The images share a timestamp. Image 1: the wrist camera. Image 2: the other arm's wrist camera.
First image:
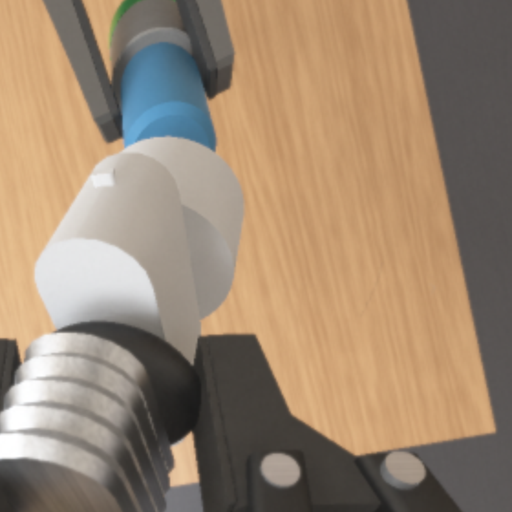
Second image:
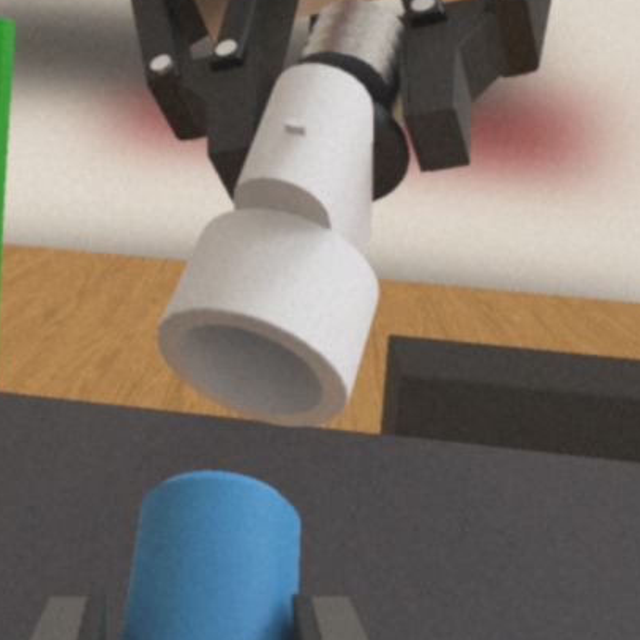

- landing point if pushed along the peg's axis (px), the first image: (161, 156)
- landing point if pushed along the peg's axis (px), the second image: (237, 503)
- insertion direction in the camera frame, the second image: [-0.12, 0.67, -0.74]
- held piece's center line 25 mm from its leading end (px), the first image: (146, 285)

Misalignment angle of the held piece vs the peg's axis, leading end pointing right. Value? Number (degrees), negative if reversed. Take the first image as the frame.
15

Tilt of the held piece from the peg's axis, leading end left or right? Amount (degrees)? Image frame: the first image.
15 degrees right
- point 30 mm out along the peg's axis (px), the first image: (182, 229)
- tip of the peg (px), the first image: (170, 154)
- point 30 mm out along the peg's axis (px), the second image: (238, 331)

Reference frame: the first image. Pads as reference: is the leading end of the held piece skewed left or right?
right
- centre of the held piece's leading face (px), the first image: (168, 209)
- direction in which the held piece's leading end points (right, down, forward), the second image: [-0.36, 0.68, -0.64]
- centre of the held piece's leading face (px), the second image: (248, 371)
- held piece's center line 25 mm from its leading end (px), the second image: (293, 251)
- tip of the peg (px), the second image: (221, 503)
